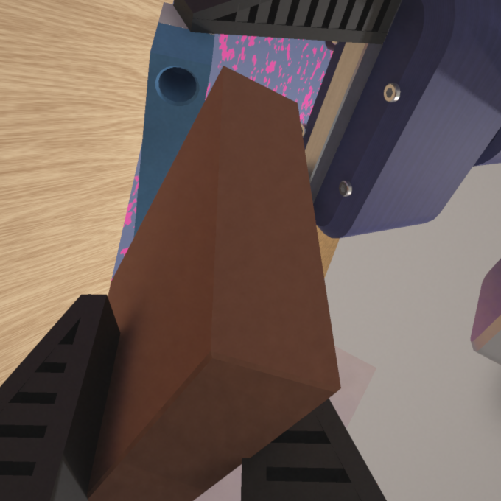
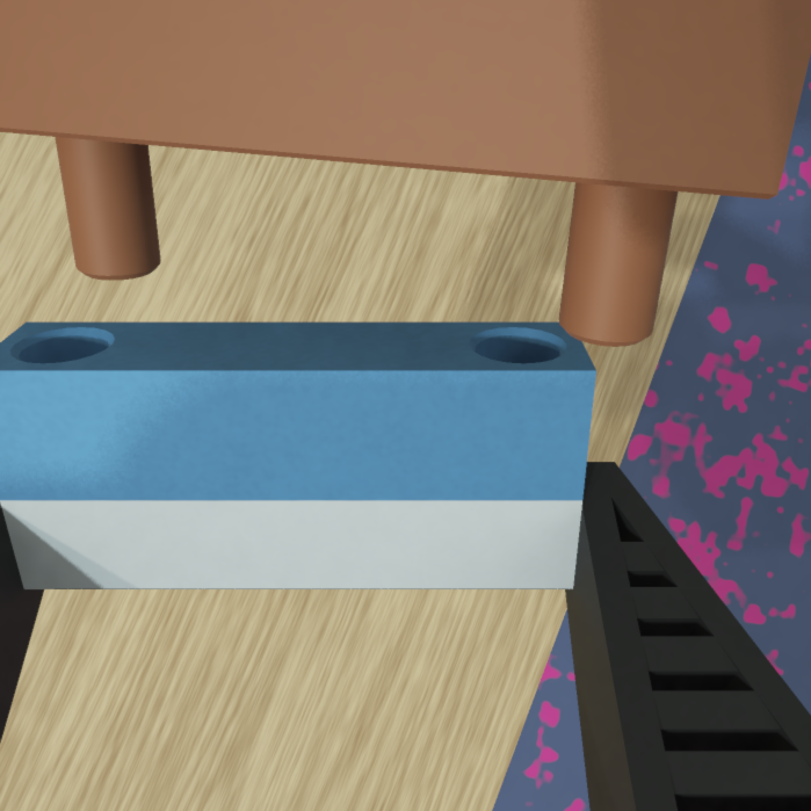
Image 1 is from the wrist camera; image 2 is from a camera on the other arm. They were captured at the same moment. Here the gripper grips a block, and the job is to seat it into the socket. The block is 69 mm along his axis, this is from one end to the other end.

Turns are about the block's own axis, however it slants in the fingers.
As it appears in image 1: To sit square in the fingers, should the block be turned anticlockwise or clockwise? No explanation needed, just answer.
Anticlockwise
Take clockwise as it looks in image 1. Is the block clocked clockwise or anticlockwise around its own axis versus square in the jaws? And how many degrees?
28 degrees clockwise
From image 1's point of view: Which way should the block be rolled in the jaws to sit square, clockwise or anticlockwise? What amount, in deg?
28 degrees anticlockwise
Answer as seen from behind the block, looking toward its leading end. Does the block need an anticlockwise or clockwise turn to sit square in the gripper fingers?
Anticlockwise
